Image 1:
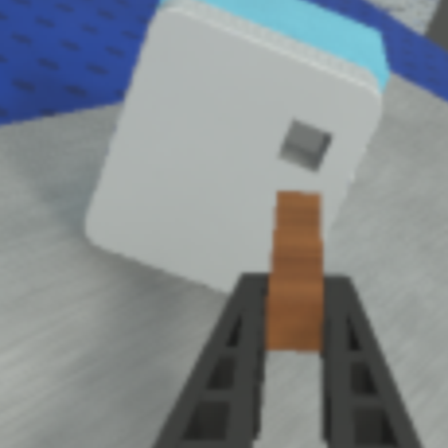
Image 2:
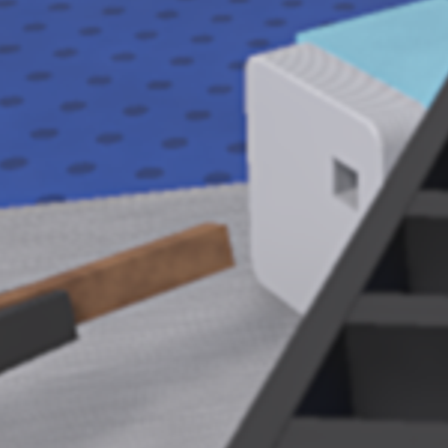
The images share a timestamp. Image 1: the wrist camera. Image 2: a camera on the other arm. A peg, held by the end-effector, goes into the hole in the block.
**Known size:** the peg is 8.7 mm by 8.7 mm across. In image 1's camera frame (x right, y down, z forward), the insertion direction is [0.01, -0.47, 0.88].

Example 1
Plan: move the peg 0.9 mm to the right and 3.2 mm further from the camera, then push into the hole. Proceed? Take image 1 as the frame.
Not yet. That move goes the wrong way. Roll the peg 20 degrees clockwise, as seen from its rear end. Shift the peg 0.9 mm to the right and 3.2 mm nearer to the camera. Then guide it straight in.
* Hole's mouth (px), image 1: (305, 146)
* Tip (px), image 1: (298, 212)
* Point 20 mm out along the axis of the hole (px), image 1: (304, 179)
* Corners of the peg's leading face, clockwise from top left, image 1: (277, 190), (321, 192), (319, 233), (275, 231)
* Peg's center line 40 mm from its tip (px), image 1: (295, 309)
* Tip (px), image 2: (221, 244)
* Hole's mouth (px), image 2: (345, 184)
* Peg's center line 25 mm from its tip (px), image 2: (100, 287)
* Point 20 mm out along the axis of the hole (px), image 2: (261, 214)
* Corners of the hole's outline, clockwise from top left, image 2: (332, 156), (357, 172), (358, 212), (332, 196)
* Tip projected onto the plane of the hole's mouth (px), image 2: (346, 199)
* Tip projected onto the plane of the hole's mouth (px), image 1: (300, 160)
